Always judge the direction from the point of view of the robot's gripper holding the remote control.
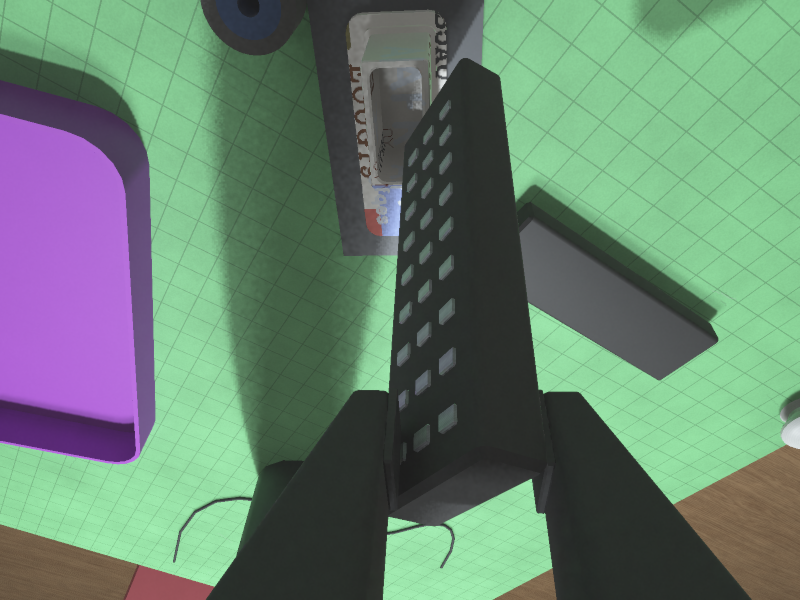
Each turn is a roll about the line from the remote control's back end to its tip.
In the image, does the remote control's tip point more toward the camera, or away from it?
Away
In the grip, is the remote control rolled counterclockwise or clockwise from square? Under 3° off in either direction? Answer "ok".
Clockwise
